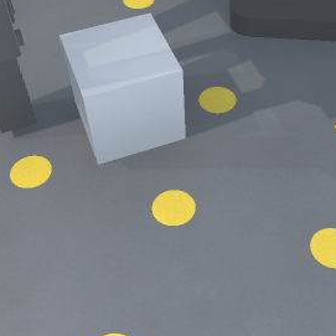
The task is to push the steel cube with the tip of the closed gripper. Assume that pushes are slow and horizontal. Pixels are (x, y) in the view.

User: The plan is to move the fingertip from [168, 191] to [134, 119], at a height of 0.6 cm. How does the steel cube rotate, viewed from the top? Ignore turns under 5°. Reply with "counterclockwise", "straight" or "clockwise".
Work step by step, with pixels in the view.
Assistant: In the view, it goes mostly up.
The center of mass is at [124, 88]. Projected to the push's height, it's at [127, 108].
The push's line passes through the center of mass.
Pushing up, through the center of mass, slides it with almost no turn.
Answer: straight
